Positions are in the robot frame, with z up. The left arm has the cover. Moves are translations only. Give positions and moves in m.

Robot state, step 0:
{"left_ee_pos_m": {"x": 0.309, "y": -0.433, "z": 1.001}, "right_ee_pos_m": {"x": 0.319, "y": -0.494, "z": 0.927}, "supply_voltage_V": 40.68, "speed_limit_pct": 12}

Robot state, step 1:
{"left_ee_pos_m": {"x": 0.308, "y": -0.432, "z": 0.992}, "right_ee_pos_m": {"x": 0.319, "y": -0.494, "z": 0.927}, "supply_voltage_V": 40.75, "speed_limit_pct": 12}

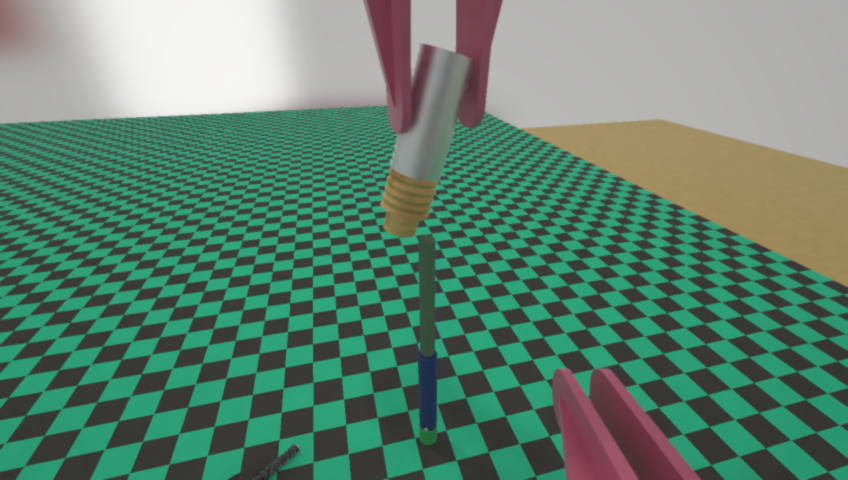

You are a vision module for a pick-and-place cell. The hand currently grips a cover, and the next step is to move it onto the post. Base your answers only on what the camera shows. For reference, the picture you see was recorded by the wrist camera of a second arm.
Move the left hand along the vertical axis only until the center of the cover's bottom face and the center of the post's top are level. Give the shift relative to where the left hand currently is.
{"x": 0.000, "y": 0.000, "z": -0.004}
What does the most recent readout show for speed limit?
12%
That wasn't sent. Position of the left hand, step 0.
{"x": 0.309, "y": -0.433, "z": 1.001}
